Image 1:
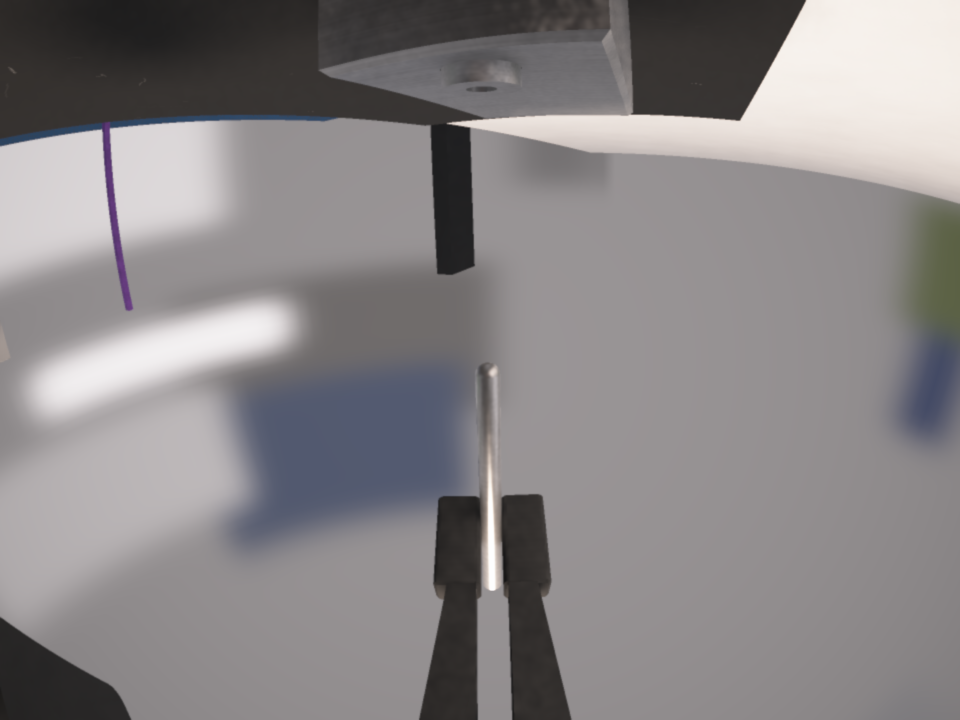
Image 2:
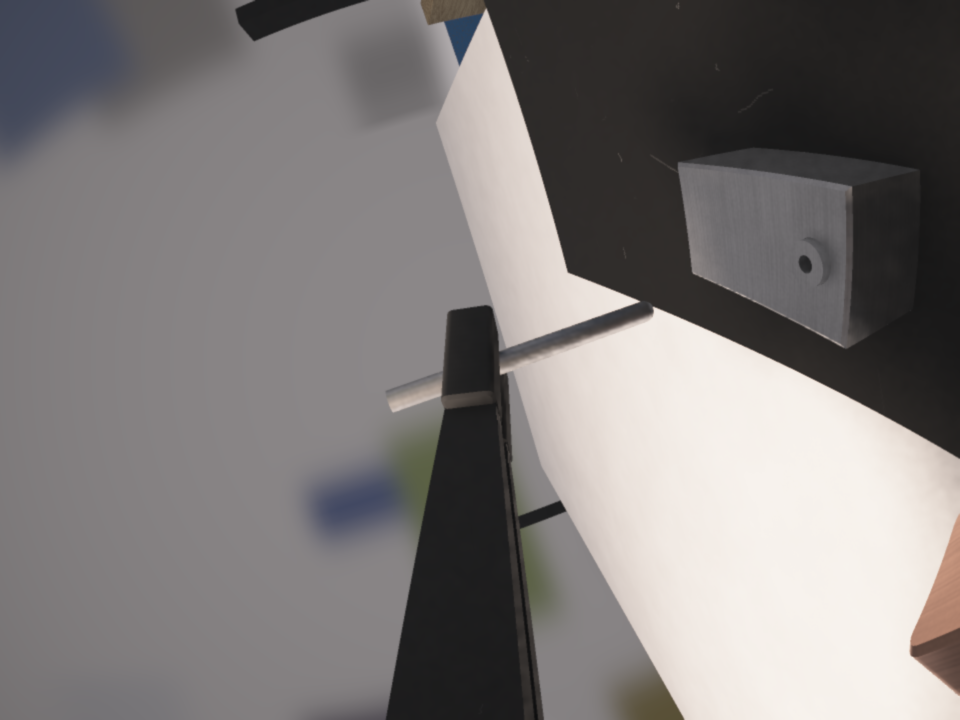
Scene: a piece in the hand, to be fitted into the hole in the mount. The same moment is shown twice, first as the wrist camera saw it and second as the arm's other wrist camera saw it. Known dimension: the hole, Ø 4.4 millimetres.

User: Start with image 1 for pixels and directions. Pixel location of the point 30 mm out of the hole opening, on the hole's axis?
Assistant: (487, 294)

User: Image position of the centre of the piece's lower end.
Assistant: (487, 363)

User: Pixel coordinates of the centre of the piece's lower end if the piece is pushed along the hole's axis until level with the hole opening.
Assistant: (479, 93)

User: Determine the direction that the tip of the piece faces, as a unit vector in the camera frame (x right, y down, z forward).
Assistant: [-0.03, -0.93, -0.38]

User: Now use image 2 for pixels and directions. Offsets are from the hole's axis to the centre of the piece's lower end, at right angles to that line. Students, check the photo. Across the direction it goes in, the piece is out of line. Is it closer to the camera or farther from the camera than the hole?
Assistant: Farther

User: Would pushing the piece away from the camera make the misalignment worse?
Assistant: Yes

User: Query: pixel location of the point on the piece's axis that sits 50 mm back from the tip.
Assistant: (404, 396)

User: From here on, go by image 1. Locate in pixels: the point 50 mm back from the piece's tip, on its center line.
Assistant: (492, 574)

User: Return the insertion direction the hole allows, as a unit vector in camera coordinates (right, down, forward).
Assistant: [-0.03, -0.93, -0.38]

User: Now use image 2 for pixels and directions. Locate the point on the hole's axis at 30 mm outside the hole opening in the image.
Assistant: (709, 300)

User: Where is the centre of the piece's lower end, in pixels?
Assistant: (652, 308)

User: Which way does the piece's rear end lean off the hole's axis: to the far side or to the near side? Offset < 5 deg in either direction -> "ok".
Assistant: ok

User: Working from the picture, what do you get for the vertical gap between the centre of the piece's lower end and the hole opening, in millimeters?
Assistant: 42 mm

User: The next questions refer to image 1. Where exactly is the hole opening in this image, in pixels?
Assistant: (481, 89)

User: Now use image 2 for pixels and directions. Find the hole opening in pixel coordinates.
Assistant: (805, 264)

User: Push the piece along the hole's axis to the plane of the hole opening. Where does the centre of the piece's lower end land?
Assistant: (797, 256)
